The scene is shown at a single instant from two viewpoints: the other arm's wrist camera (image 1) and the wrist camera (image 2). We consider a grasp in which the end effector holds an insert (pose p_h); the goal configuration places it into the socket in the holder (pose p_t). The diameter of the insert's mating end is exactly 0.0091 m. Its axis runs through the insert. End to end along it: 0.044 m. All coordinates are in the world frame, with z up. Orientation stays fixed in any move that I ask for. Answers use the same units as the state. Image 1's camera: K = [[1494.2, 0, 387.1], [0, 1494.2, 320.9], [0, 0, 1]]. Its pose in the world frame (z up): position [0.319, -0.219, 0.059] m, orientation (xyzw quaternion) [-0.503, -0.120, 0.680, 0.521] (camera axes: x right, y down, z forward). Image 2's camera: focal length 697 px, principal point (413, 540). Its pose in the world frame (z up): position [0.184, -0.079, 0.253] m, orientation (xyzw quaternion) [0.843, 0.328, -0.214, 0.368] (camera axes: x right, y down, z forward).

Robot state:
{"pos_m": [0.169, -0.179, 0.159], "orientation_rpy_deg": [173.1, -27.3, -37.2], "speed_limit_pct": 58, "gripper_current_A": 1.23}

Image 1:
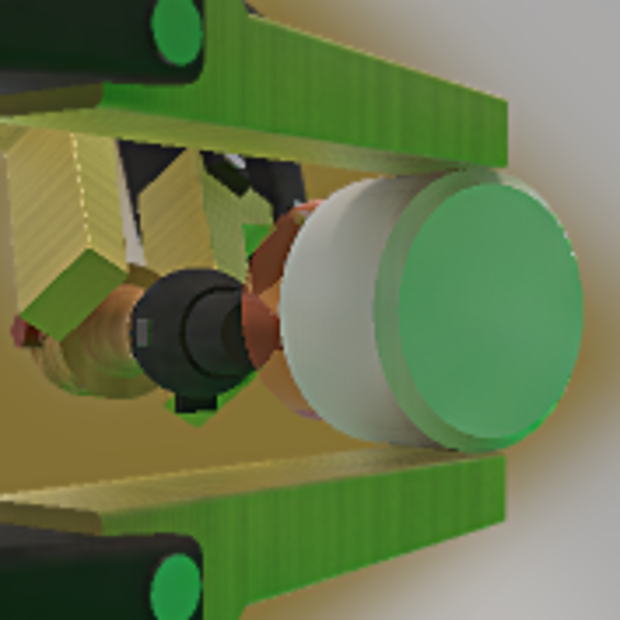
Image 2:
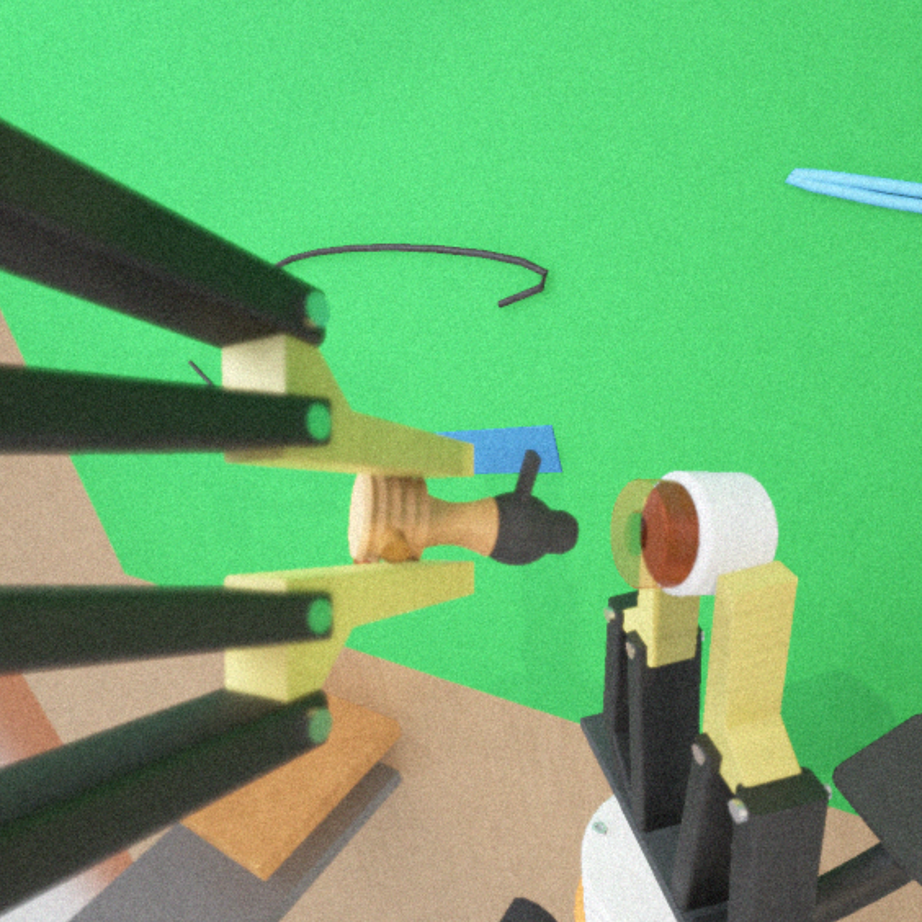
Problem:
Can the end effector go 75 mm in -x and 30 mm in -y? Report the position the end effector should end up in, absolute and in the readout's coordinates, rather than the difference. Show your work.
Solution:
Now at [0.169, -0.179, 0.159]
Move by [-0.075, -0.030, 0.000]
x: 0.169 - 0.075 = 0.094
y: -0.179 - 0.030 = -0.209
z: 0.159 + 0.000 = 0.159
=> [0.094, -0.209, 0.159]
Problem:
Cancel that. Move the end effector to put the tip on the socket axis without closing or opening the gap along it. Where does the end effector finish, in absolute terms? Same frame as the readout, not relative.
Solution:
[0.170, -0.177, 0.161]
